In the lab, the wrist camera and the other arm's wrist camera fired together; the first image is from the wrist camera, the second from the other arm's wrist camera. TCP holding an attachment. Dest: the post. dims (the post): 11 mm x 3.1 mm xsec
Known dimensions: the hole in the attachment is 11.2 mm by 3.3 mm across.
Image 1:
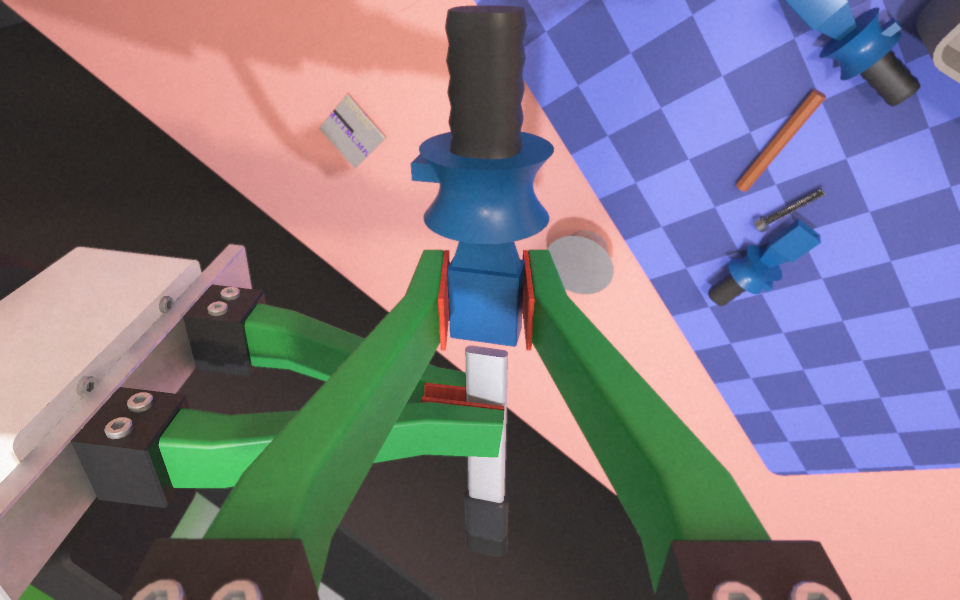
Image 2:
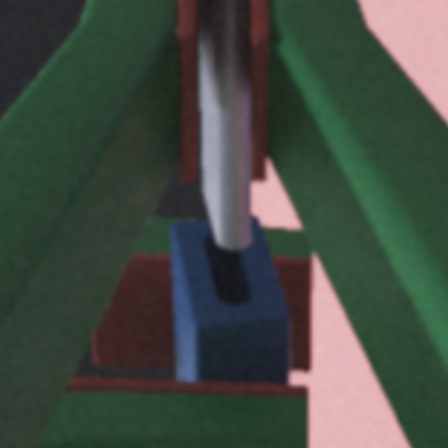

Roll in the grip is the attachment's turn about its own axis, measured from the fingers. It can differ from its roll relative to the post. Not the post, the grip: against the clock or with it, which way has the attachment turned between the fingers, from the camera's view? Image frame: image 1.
with
